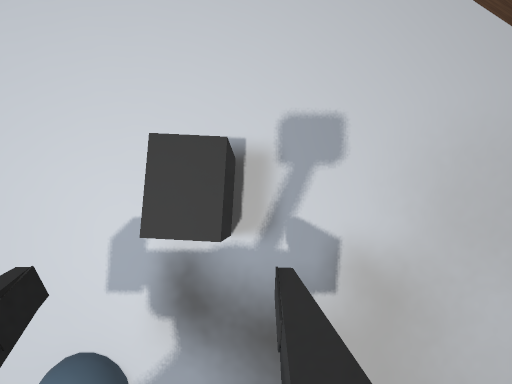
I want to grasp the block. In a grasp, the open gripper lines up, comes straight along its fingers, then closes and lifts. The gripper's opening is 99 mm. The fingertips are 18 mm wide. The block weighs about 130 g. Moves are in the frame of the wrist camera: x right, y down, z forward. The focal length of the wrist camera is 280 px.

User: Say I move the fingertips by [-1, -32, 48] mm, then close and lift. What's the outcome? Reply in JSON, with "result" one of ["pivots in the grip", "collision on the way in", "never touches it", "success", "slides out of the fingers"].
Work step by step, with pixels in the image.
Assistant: Open fingertips: [101, 201] and [267, 201]
Their height above the table: 41 mm
Way in: clear.
The fingers overlap it by 26 mm from their tips.
Width at the pads: 44 mm
Once gripped, the pads press on it head-on.
Weight: about 130 g
Center of mass: [195, 191]
The pads can hold that.
Answer: {"result": "success"}

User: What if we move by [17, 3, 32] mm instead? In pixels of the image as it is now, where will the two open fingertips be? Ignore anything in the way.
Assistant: [119, 266] and [302, 267]

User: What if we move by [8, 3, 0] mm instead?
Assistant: [61, 287] and [294, 288]
